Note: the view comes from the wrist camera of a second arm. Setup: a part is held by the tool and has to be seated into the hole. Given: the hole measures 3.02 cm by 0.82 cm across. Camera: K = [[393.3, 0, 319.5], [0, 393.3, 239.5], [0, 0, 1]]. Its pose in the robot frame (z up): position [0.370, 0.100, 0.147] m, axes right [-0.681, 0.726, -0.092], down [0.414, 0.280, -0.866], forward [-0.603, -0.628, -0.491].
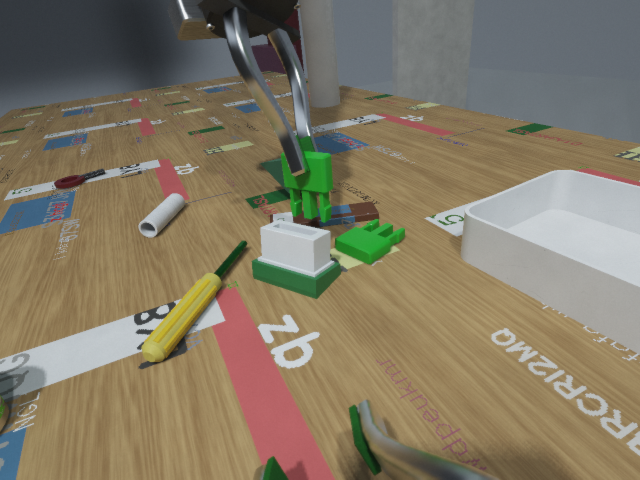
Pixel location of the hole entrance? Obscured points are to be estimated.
(294, 229)
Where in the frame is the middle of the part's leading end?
(311, 217)
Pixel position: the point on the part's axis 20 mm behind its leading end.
(308, 188)
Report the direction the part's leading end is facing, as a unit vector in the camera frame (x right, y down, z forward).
[0.08, 0.89, 0.44]
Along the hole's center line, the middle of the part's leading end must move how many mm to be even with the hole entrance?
2.9 mm
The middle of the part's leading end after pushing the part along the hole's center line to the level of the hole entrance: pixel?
(311, 221)
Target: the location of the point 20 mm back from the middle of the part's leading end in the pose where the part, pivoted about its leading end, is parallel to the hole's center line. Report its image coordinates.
(311, 187)
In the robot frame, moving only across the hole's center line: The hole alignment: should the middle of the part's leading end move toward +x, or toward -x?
+x
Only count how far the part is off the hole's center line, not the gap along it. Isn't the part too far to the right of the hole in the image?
Yes
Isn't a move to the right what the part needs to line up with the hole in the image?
No
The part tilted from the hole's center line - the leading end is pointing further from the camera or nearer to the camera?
further
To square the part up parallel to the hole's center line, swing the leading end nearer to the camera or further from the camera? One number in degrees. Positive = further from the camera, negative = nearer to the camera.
-5
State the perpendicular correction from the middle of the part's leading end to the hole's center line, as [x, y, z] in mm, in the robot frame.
[18.0, 3.5, 3.2]
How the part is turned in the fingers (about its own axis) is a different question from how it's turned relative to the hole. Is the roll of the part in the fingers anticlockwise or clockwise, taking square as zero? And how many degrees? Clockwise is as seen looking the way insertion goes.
clockwise, 10°
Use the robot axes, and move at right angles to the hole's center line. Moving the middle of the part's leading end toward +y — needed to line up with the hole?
yes
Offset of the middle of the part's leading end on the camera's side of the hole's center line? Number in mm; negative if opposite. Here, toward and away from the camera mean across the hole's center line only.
-15.3
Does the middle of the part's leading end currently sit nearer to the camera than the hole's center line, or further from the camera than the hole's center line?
further
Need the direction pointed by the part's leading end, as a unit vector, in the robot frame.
[0.05, 0.03, -1.00]
